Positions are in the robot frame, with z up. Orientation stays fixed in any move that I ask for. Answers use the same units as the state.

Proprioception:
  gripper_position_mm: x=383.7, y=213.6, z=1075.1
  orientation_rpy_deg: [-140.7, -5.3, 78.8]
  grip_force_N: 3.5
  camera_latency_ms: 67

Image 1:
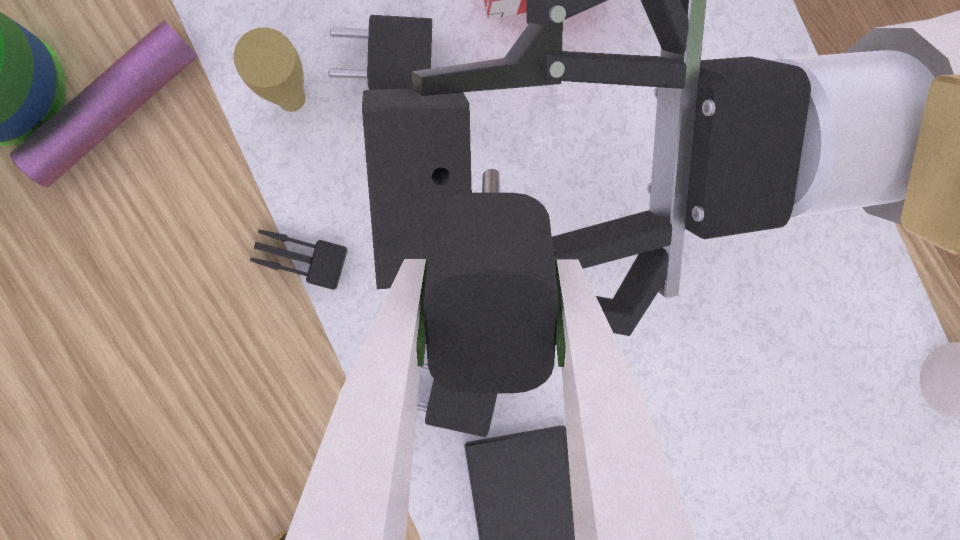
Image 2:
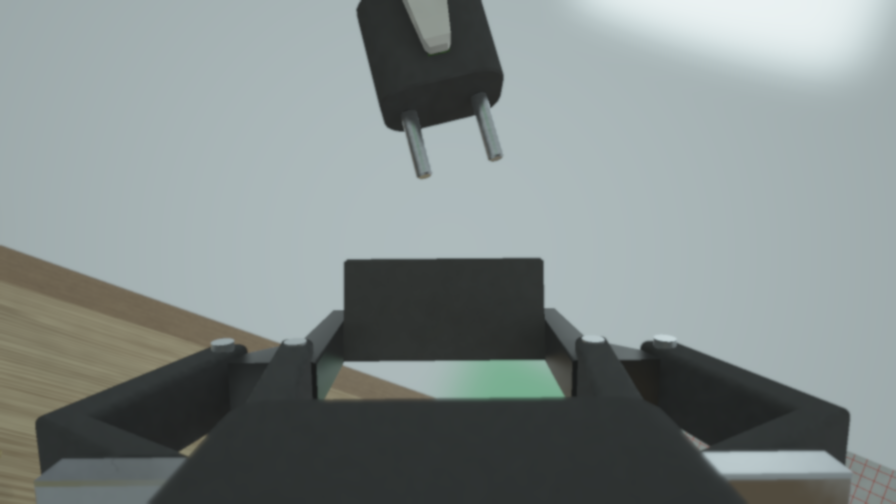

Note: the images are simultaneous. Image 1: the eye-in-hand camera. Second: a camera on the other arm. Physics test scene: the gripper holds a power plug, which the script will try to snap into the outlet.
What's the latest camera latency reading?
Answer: 67 ms
